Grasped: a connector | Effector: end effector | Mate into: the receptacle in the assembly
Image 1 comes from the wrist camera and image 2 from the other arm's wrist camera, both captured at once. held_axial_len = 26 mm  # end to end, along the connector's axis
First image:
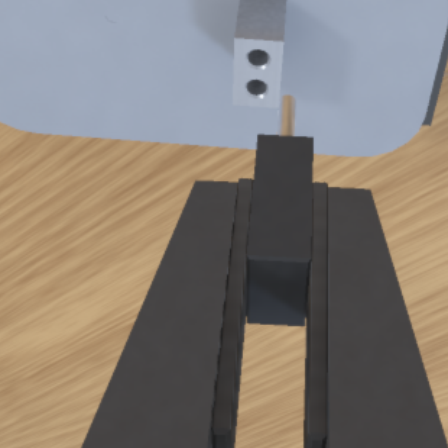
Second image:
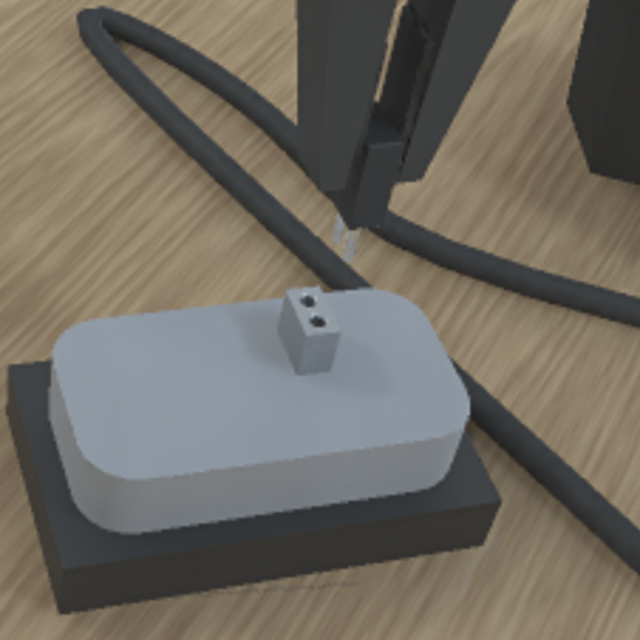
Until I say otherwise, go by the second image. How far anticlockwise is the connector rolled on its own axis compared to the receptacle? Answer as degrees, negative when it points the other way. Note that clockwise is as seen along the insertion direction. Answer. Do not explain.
2
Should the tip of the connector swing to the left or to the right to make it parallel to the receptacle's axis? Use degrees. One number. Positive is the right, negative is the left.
0
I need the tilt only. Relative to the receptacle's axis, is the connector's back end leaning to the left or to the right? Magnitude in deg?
0°
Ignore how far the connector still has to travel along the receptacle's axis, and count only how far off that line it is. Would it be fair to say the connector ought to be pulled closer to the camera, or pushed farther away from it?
pulled
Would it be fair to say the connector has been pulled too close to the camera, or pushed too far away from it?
pushed
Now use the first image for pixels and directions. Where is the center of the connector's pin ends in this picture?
(286,116)
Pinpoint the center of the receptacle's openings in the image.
(257,74)
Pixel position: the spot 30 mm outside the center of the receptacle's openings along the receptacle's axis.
(239,253)
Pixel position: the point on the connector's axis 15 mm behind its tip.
(281,210)
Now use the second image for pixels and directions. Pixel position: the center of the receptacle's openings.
(313,310)
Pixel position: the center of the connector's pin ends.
(342,248)
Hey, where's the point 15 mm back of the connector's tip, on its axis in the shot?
(360,177)
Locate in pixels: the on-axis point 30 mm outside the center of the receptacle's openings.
(346,171)
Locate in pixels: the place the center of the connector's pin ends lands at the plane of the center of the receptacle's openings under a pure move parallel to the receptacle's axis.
(330,296)
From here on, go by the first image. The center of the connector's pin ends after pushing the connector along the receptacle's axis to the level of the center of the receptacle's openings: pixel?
(290,59)
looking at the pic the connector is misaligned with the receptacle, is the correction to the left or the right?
to the left
